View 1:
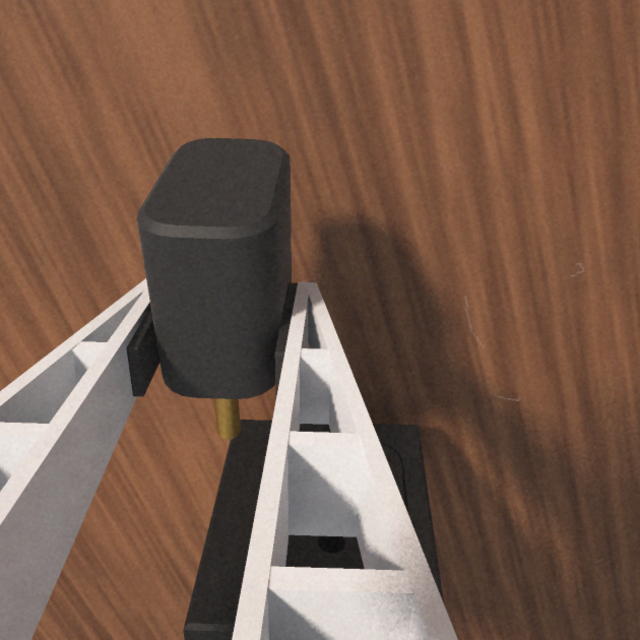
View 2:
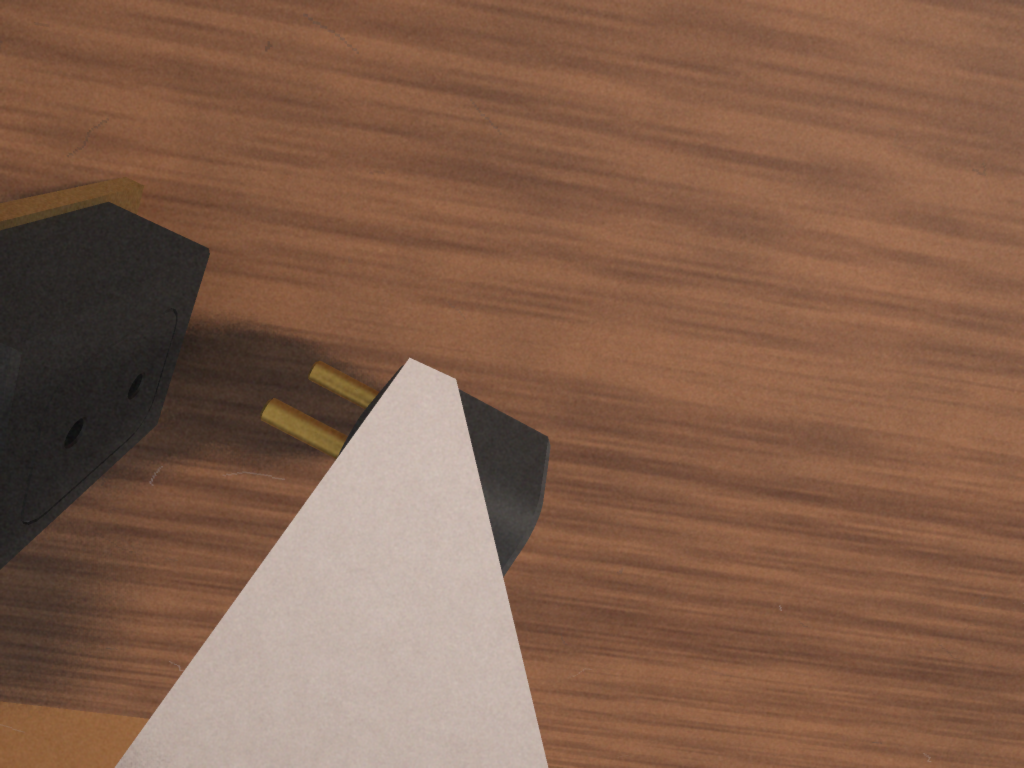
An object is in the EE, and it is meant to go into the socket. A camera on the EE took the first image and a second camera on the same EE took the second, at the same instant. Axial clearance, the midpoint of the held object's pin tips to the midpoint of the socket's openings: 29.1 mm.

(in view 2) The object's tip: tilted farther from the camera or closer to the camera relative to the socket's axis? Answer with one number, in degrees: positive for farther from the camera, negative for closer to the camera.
6
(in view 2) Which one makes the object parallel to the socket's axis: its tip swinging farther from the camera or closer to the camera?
Closer
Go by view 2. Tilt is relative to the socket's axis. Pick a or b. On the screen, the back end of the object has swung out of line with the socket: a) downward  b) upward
a
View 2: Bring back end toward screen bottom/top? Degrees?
Toward screen top, 5°
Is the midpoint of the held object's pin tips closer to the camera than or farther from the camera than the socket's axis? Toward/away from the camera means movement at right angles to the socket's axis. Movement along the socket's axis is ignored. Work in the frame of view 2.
Closer
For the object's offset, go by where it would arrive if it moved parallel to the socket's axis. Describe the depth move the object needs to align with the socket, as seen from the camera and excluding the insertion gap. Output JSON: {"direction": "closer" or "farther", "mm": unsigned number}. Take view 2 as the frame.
{"direction": "farther", "mm": 12}
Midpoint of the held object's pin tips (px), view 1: [237, 395]
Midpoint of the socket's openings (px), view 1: [332, 504]
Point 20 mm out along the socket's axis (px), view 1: [335, 433]
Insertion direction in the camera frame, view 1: [-0.03, 0.91, 0.42]
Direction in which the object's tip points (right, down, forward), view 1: [-0.03, 0.85, 0.53]
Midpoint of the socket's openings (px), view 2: [108, 407]
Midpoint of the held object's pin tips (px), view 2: [290, 387]
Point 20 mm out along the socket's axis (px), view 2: [212, 450]
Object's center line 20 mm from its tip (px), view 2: [388, 437]
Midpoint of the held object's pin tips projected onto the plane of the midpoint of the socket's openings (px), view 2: [132, 317]
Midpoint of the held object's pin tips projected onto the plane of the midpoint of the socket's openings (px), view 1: [242, 501]
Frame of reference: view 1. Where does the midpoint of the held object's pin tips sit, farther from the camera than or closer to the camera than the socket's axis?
Farther
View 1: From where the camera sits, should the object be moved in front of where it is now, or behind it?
in front
